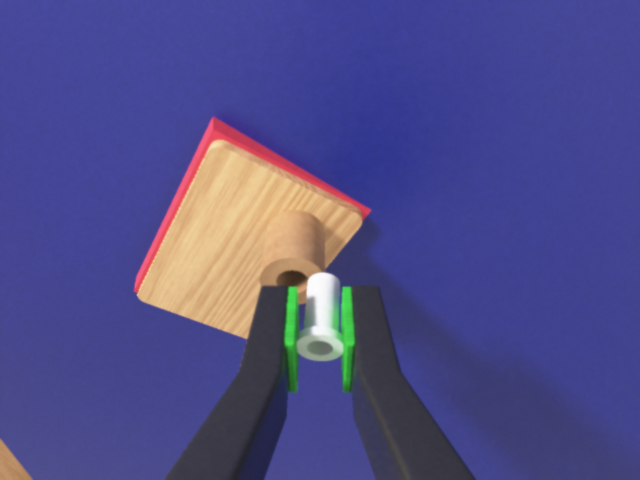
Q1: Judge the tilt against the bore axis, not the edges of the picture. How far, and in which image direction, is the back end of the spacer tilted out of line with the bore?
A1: 3° to the left
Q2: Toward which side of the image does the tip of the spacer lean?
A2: Right
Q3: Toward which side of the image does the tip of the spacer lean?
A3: Right
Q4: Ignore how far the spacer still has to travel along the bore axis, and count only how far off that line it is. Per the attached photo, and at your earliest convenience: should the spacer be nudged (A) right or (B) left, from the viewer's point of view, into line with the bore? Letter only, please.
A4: B
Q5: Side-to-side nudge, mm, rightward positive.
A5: -7.8 mm
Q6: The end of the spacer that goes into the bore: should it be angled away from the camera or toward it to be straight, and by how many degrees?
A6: Away from the camera, 6°
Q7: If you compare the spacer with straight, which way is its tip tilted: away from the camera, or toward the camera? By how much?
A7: Toward the camera, 6 degrees
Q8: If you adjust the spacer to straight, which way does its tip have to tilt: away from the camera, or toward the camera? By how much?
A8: Away from the camera, 6 degrees
